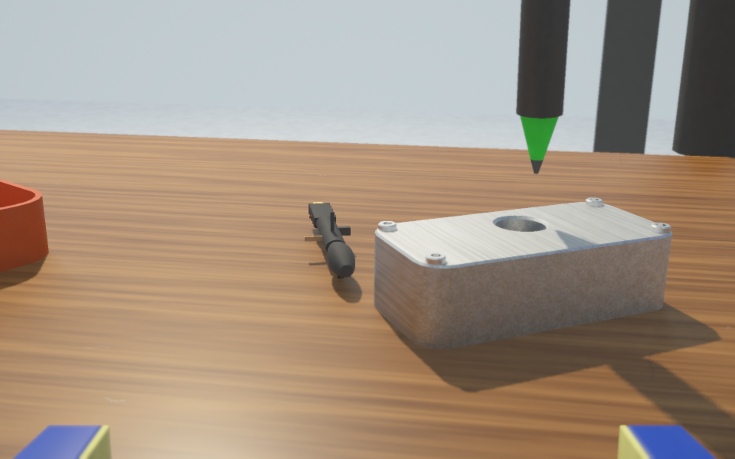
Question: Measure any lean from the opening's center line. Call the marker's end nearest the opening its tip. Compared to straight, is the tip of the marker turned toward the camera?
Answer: No

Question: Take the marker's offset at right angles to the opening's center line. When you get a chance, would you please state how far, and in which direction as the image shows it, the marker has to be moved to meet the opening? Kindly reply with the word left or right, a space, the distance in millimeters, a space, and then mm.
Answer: left 3.9 mm

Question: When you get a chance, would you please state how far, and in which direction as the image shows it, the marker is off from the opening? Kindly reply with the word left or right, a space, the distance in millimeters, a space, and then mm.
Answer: right 3.9 mm

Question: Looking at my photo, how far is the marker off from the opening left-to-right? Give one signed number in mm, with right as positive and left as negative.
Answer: +3.9 mm

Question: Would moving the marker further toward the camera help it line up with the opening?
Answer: Yes

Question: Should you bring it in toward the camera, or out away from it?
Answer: In toward the camera

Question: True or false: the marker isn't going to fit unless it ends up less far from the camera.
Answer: True
